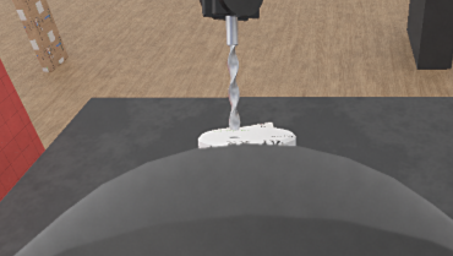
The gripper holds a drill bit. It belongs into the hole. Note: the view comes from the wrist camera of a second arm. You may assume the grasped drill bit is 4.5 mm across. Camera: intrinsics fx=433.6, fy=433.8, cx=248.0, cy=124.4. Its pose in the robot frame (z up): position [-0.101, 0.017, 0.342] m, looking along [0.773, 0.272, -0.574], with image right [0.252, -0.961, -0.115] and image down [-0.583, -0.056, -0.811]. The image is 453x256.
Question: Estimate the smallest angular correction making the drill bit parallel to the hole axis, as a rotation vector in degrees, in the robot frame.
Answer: [0, 0, 0]

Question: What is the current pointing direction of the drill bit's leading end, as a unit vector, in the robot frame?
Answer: [-0.45, -0.03, -0.89]

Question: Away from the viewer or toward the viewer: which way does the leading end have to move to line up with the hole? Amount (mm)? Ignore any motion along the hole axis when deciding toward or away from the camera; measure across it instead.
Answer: Unclear from this view: probably between 9 mm toward and 3 mm away. A closer look or another angle would help.

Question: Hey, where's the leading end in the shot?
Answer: (234, 129)

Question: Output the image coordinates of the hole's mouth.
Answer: (234, 137)

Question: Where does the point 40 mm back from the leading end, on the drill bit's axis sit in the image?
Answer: (232, 26)

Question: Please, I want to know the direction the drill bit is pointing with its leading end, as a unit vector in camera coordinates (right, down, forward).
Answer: [0.02, 0.99, 0.16]

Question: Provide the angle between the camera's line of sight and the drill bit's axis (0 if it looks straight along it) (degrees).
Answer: 80 deg

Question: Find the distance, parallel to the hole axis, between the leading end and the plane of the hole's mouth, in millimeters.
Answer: 3 mm

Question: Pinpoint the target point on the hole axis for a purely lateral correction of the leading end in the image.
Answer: (234, 129)

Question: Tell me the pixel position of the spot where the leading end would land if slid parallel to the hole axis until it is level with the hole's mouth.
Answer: (234, 137)

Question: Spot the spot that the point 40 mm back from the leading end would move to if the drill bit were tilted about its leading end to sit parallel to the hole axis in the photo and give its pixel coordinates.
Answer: (232, 26)
